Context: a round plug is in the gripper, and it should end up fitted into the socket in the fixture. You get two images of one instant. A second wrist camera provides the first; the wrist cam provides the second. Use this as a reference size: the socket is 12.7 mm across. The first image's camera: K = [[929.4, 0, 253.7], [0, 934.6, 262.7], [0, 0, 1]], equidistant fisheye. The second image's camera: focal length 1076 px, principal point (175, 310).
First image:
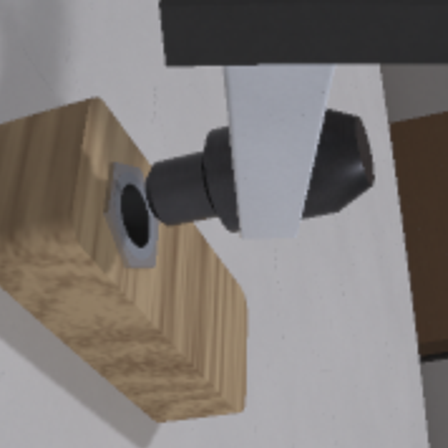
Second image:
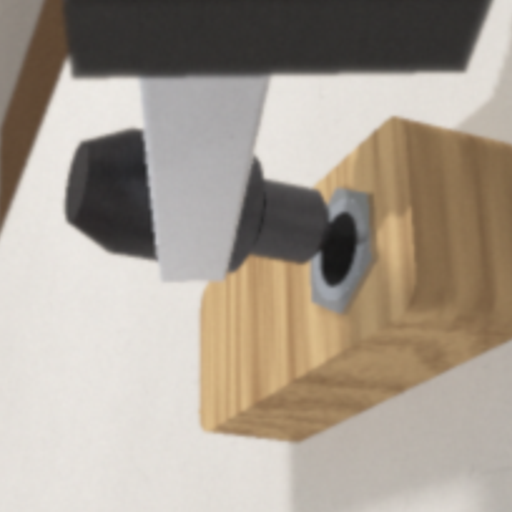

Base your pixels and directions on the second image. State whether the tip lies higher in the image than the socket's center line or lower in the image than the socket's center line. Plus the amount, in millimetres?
Higher, 2.7 mm

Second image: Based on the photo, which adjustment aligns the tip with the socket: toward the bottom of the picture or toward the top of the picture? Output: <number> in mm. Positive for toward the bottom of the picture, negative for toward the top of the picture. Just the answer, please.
2.7

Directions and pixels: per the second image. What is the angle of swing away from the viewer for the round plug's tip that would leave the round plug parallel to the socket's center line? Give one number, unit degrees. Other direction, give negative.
0

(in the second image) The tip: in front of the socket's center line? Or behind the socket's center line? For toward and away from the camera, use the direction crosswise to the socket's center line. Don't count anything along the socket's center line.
In front
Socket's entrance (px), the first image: (135, 215)
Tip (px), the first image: (155, 196)
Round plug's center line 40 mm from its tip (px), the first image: (363, 151)
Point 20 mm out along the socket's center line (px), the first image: (231, 195)
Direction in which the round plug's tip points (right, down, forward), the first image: [-0.94, 0.17, 0.30]
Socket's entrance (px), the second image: (338, 249)
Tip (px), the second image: (317, 228)
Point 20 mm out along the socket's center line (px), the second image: (228, 228)
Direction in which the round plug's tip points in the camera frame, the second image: [0.93, 0.15, 0.33]
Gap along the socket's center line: 6.6 mm
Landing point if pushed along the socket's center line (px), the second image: (353, 235)
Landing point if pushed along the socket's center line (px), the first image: (123, 203)

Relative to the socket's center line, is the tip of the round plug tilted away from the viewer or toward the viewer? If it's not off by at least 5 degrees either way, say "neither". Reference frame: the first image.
neither
